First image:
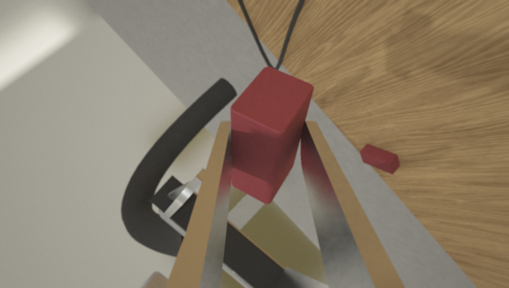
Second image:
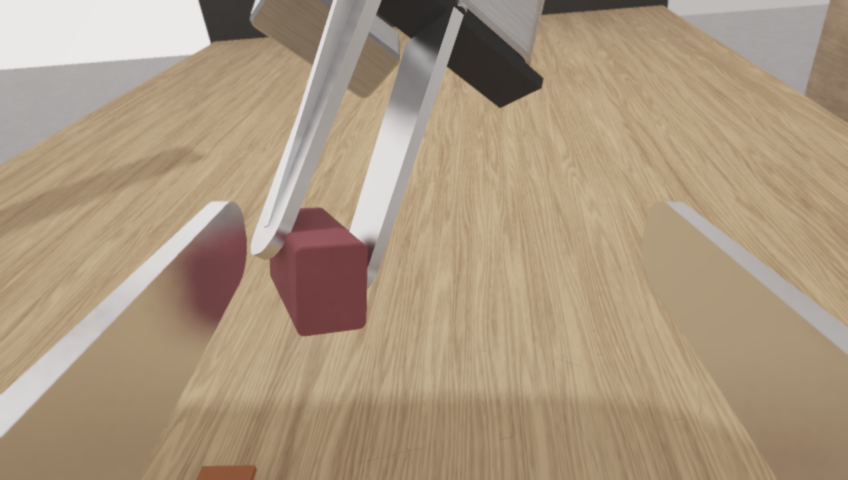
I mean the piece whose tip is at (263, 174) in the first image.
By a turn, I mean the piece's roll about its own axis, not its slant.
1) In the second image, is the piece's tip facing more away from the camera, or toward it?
toward
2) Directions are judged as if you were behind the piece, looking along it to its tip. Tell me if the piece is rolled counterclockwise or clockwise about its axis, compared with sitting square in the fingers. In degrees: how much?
30 deg clockwise
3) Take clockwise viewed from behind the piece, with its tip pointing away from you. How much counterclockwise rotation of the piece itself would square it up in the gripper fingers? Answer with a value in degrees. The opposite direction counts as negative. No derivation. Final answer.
+30
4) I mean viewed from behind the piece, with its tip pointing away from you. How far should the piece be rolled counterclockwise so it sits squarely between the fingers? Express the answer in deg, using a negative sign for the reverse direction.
+30
